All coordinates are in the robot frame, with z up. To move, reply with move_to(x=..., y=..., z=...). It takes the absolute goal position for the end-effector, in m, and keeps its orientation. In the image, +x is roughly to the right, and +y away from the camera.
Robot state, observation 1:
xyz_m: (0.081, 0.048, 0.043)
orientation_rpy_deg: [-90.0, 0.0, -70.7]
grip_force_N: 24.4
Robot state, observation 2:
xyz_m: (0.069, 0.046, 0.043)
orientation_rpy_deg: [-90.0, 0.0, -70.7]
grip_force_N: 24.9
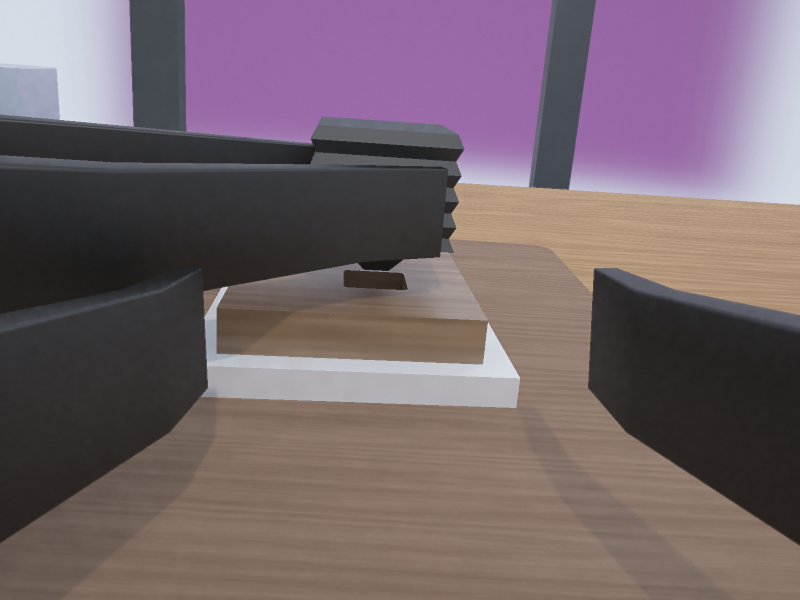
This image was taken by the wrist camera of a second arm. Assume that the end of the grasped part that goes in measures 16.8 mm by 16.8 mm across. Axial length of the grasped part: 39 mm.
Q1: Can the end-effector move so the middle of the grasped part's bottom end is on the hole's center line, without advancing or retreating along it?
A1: move_to(x=0.069, y=0.046, z=0.043)
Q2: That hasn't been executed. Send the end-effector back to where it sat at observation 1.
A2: move_to(x=0.081, y=0.048, z=0.043)
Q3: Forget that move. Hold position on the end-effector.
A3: move_to(x=0.069, y=0.046, z=0.043)
